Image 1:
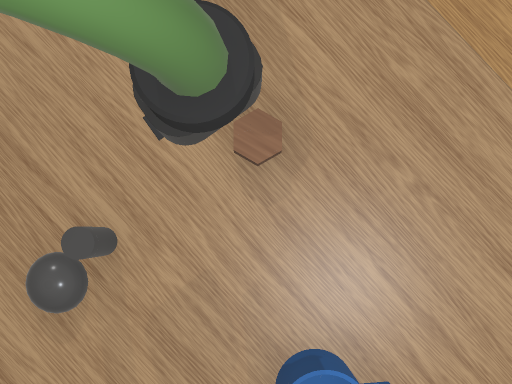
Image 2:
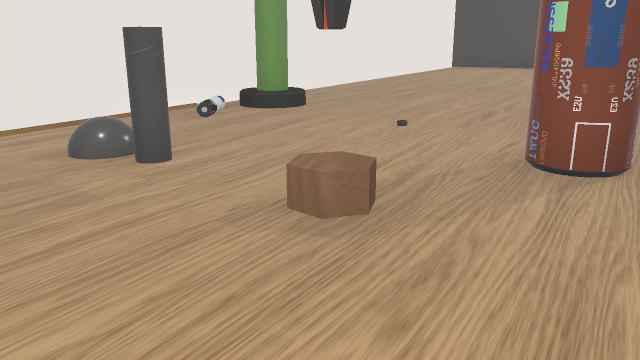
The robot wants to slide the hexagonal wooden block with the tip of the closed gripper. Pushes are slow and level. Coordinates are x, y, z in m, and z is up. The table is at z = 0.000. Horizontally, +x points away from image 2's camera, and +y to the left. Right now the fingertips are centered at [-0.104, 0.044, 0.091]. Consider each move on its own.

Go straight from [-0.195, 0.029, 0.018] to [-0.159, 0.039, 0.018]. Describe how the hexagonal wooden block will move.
It slides along with almost no turn.

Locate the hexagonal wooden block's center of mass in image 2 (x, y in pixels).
[332, 182]

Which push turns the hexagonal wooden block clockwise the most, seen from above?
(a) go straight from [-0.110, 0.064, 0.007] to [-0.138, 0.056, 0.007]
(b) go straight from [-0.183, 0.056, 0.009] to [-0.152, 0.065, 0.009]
(b)

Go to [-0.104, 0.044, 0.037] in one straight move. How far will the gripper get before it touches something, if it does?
All the way

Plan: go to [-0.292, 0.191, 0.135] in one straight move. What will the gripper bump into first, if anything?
Nothing
